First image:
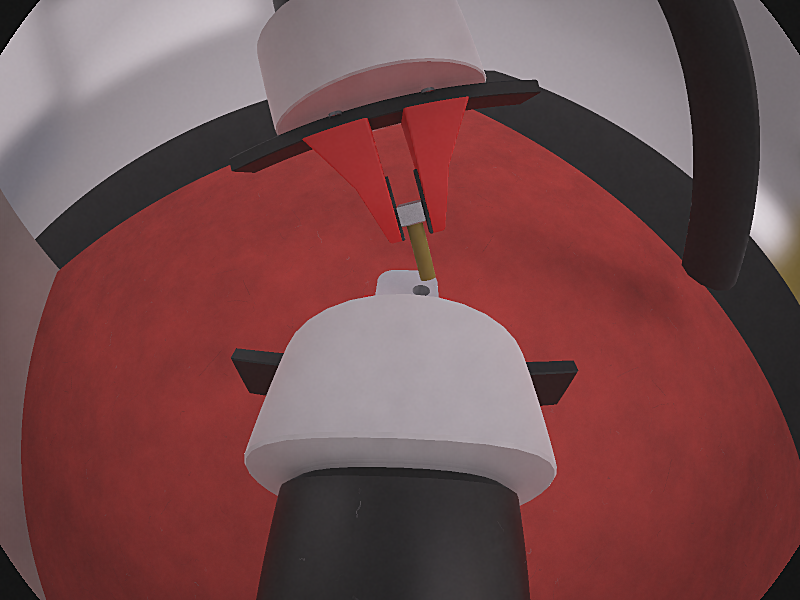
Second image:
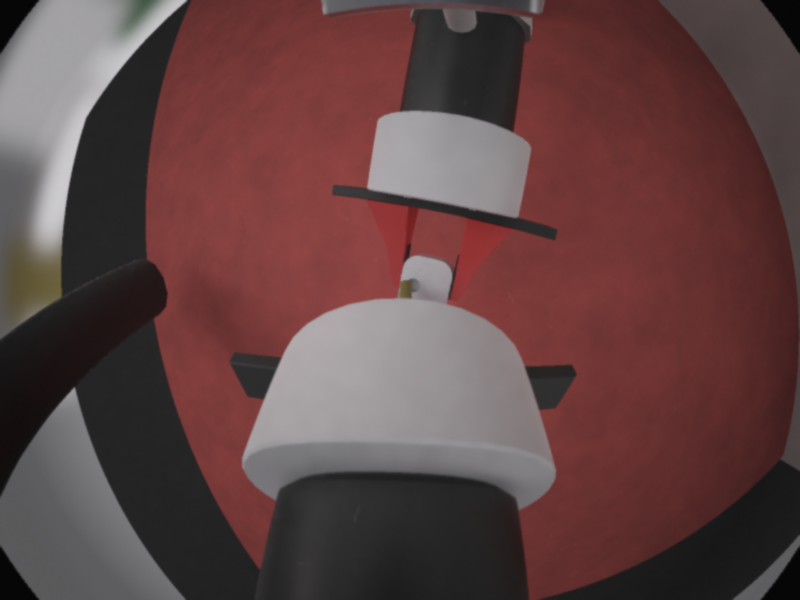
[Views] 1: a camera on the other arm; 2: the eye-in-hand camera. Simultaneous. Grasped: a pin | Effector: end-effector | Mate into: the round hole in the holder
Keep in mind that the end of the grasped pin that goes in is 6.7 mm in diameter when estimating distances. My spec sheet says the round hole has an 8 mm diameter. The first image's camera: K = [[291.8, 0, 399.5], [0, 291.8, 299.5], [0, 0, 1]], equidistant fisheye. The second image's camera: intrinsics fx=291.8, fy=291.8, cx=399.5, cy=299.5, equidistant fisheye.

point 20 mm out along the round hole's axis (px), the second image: (404, 292)
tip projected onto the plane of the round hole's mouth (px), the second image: (409, 282)
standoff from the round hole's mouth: 8 mm
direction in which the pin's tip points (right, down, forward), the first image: [0.26, 0.90, 0.36]
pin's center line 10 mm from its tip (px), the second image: (405, 295)
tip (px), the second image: (405, 285)
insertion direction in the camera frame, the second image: [0.27, -0.23, 0.94]
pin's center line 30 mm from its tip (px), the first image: (410, 209)
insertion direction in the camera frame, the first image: [-0.01, 0.75, 0.66]

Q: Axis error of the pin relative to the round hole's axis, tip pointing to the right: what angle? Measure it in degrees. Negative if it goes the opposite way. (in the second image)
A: -12.5
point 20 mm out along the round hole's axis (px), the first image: (423, 252)
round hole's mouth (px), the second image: (413, 285)
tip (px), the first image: (428, 277)

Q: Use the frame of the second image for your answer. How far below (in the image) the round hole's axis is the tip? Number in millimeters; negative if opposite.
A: -1
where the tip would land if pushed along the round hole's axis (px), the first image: (426, 292)
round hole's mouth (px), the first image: (421, 290)

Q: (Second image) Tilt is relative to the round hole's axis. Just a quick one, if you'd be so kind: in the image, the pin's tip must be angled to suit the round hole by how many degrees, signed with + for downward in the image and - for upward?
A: +21.1°

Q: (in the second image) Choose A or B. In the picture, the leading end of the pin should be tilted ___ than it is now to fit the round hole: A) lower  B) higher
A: A

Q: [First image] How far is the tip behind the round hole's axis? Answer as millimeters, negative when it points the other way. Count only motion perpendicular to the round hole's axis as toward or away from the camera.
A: -1

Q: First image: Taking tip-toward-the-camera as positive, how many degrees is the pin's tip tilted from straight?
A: 17.8 degrees

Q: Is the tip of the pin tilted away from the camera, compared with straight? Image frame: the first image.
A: No
